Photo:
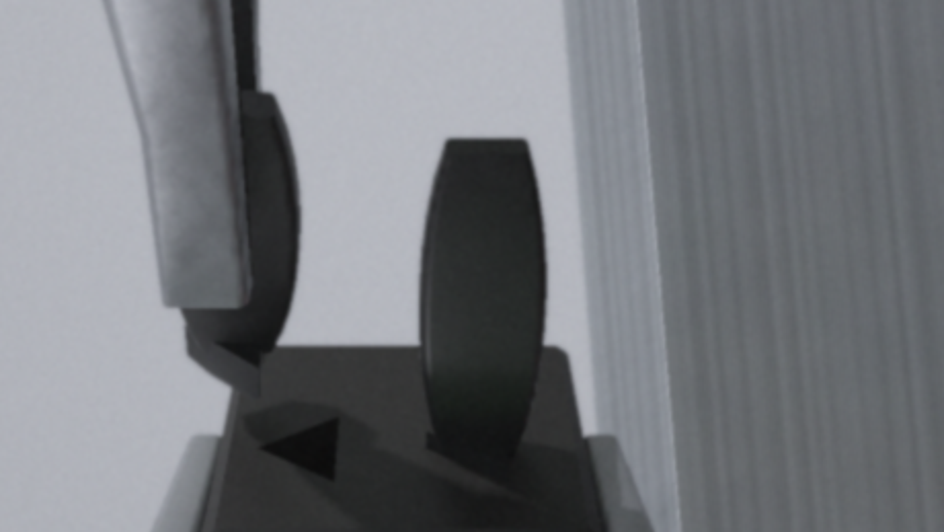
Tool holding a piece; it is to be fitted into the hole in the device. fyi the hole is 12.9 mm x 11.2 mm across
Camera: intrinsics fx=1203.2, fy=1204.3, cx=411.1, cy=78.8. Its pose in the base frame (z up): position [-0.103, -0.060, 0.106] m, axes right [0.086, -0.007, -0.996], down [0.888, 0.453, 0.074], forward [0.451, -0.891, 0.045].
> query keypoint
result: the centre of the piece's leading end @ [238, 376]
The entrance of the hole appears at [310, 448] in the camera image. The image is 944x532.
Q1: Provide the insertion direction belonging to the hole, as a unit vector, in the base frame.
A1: [1.00, 0.02, 0.09]
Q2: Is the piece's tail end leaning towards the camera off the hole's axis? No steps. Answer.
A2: Yes
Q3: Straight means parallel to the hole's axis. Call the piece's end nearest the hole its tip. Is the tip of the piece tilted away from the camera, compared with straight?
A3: Yes
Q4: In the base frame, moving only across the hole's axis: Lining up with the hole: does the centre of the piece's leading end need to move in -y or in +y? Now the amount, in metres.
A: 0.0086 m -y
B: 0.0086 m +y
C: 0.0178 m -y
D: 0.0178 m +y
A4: B
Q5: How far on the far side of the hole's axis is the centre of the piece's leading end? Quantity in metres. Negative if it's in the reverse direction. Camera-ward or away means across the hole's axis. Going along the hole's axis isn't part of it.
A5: 0.0102
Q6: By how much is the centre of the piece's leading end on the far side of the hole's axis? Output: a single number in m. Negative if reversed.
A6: 0.0102
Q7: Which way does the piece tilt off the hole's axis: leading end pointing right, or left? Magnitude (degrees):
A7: 2° left
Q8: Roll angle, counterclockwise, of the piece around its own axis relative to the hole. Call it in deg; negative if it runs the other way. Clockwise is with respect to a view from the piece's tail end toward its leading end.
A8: 1
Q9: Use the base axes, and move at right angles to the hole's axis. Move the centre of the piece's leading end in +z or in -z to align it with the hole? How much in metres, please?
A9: 0.0107 m -z
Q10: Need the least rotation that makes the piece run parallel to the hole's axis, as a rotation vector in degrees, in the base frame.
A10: [-2, 5, 20]
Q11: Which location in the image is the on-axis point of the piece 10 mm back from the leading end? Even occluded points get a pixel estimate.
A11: [237, 338]
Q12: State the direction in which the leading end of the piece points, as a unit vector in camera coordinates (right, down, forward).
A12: [-0.08, 0.69, 0.71]
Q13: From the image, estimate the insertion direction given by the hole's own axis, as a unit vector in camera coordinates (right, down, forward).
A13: [0.00, 0.90, 0.44]
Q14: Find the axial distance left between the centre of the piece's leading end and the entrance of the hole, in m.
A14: 0.0052
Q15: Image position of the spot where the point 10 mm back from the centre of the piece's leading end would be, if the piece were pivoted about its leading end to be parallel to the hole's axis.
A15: [234, 319]
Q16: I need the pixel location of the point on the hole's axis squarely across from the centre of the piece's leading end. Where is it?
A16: [308, 418]
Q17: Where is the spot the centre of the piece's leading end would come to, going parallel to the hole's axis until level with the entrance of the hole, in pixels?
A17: [240, 404]
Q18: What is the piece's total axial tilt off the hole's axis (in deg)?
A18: 20
